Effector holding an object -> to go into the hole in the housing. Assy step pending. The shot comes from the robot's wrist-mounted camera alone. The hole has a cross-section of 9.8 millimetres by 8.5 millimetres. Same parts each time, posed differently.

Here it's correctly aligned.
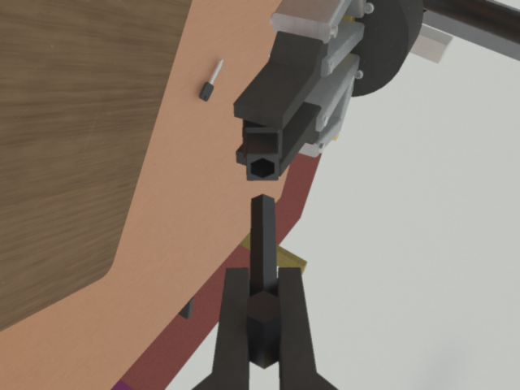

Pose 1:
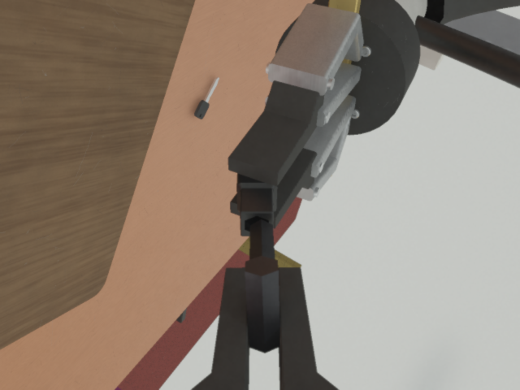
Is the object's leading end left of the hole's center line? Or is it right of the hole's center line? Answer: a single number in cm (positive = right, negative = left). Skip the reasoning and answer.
+0.2

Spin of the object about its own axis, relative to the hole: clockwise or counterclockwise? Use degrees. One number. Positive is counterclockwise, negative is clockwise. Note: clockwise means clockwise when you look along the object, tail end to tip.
+2

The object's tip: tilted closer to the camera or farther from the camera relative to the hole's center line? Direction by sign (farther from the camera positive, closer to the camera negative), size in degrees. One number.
+21

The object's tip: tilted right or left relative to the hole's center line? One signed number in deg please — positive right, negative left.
0

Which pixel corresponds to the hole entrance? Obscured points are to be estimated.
(256, 225)

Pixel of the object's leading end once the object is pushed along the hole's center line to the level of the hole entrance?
(261, 224)

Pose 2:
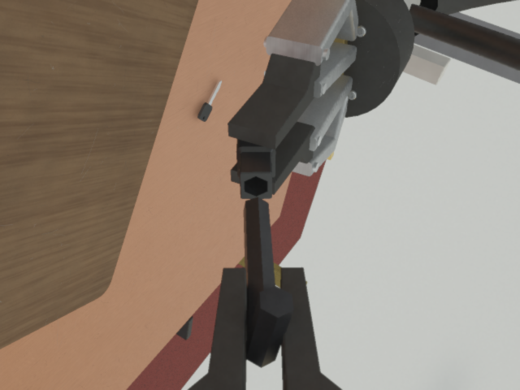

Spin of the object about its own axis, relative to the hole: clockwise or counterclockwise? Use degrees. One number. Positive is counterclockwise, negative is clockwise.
-10

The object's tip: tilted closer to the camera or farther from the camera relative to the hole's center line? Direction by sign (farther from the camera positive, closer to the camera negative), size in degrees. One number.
+1

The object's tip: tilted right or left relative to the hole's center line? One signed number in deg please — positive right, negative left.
-2

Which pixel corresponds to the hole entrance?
(256, 186)

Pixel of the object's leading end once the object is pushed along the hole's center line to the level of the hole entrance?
(256, 176)

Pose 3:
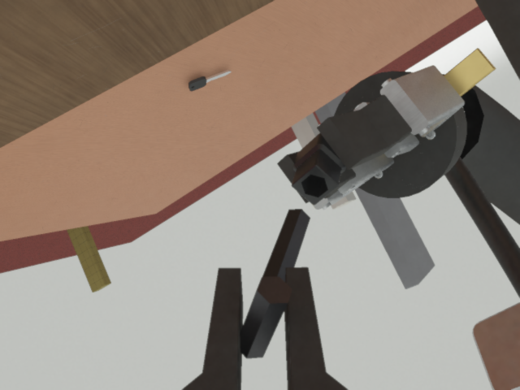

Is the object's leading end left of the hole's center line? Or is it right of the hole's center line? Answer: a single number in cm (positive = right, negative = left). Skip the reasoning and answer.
-0.3

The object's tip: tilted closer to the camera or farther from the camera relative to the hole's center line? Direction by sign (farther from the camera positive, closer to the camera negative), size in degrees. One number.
-1

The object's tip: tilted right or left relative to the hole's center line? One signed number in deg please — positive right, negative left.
+3

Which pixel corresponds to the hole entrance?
(314, 186)

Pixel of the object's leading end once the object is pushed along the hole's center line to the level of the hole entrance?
(303, 196)

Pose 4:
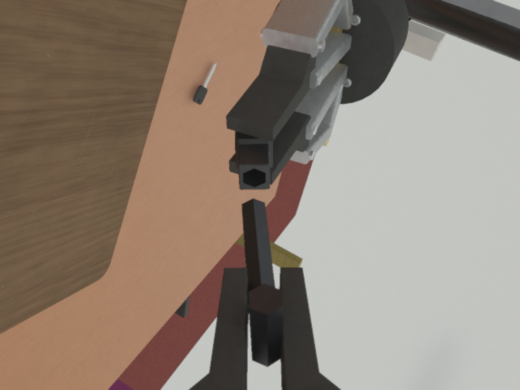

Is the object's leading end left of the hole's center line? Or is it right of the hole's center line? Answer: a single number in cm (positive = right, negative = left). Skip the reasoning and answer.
0.0

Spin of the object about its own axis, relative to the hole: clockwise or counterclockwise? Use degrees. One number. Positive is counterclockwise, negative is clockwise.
0

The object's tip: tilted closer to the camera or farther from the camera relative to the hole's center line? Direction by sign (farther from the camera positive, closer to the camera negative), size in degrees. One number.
+4

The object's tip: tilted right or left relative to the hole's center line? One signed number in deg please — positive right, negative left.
-3

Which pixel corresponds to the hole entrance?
(254, 178)

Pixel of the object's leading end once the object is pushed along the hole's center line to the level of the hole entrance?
(252, 165)

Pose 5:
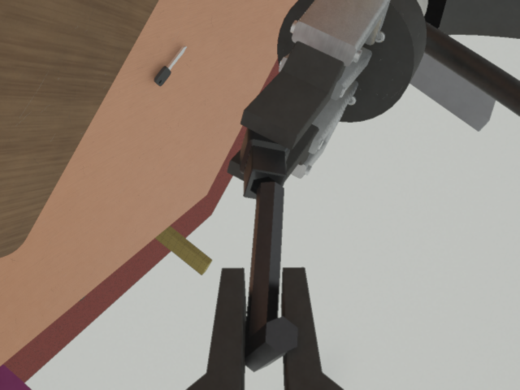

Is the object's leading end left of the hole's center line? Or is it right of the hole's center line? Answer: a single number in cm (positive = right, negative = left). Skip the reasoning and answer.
+0.2

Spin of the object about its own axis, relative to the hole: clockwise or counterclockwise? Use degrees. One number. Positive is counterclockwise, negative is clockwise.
-3

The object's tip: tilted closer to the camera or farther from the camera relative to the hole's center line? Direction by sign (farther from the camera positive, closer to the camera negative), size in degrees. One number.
-13

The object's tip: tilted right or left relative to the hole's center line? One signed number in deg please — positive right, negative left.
+4

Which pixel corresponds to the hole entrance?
(264, 187)

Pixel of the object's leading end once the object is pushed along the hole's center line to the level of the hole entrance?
(270, 183)
